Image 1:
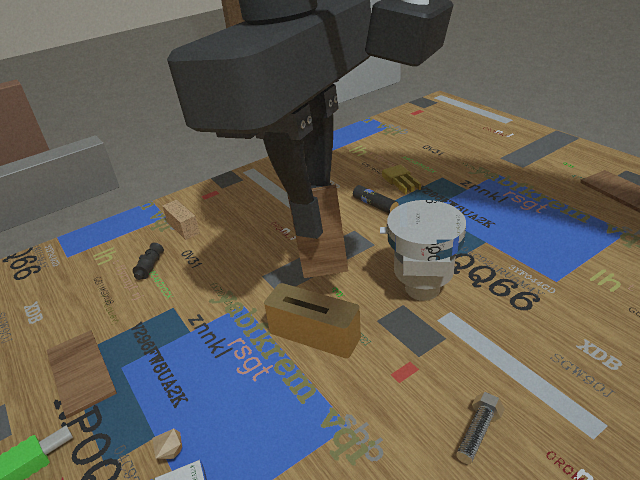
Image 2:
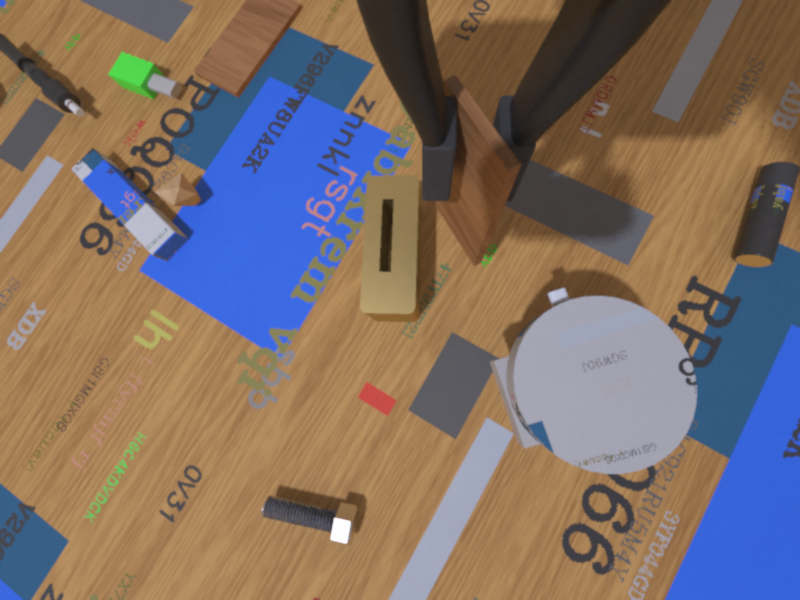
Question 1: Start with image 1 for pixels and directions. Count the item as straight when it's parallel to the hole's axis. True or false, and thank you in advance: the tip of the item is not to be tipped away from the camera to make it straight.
False

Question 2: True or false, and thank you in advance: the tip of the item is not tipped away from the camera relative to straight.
True

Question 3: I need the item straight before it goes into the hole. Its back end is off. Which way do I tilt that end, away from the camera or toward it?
Toward the camera.

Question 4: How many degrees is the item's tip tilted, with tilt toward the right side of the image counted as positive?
3.2°

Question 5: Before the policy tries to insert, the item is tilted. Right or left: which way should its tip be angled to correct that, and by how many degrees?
Left, 3.2 degrees

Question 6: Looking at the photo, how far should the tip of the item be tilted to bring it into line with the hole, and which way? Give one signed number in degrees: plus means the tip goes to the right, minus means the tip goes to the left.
-3.2°

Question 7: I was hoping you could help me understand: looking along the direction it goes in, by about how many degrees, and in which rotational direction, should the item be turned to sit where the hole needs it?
30.5° clockwise

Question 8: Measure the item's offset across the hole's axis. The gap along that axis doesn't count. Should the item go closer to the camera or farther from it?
Closer

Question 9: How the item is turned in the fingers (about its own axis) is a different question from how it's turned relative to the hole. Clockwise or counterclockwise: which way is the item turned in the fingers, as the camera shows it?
counterclockwise

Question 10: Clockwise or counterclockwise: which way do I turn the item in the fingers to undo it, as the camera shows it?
clockwise

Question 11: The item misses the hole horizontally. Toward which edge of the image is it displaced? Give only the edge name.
right

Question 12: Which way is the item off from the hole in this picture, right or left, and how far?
Right, 17.8 mm

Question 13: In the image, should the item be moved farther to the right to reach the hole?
No
